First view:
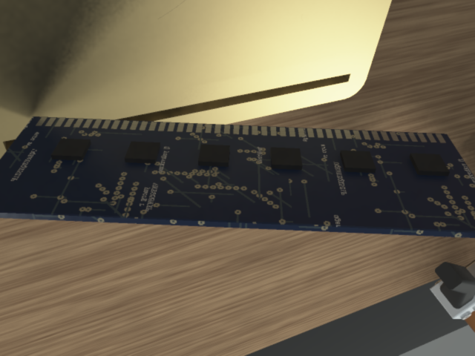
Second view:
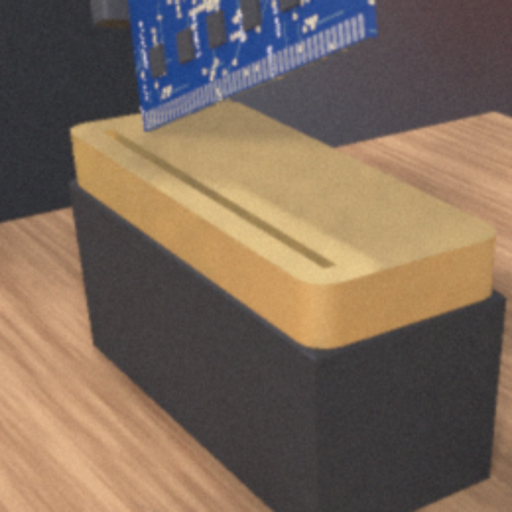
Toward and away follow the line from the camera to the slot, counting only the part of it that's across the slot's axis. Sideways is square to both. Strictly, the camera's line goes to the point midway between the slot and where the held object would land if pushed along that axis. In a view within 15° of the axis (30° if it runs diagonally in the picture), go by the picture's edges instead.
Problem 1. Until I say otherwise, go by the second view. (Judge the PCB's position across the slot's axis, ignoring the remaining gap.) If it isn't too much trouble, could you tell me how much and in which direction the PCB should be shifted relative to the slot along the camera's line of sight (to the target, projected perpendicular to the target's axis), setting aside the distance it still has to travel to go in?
0.9 mm toward the camera

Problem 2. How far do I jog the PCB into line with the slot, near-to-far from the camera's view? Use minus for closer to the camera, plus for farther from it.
-0.9 mm

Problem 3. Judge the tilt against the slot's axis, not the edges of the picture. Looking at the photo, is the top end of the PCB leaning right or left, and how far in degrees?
Left, 3°

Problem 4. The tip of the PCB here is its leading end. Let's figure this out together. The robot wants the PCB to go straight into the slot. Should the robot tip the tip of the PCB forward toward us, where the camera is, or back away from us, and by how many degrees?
Back away from us, 26 degrees.

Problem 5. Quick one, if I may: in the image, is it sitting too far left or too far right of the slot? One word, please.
right

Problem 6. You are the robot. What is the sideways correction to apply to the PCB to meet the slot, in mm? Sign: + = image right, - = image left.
-8.6 mm

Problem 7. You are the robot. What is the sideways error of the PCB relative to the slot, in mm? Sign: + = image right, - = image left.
+8.6 mm
